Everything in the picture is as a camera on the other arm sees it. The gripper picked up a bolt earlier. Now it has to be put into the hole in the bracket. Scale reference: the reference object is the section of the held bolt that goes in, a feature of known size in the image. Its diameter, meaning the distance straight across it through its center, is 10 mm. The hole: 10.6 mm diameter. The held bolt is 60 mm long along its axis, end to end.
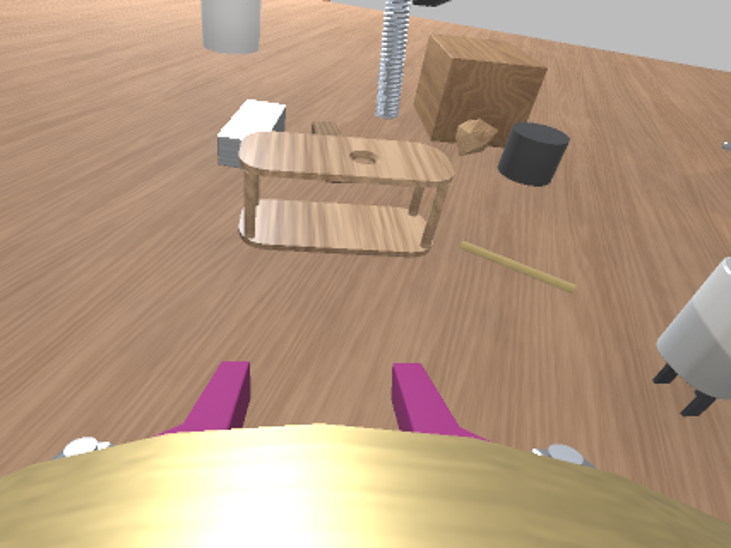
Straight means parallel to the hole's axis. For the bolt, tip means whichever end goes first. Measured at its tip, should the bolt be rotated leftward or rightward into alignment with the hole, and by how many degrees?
Leftward, 5°

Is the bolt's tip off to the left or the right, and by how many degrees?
The right, 5°

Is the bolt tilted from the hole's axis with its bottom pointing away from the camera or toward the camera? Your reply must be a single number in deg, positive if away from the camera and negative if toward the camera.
-3

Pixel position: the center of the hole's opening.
(364, 157)

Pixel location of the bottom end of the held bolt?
(386, 115)

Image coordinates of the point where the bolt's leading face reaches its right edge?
(398, 116)

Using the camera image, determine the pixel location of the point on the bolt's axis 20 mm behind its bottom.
(391, 64)

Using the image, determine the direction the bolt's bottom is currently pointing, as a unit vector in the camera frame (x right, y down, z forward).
[-0.01, 0.85, 0.53]

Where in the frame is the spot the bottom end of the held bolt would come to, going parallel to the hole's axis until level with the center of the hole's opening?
(378, 158)

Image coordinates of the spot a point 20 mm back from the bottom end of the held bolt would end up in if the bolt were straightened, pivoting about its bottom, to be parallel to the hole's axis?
(396, 65)
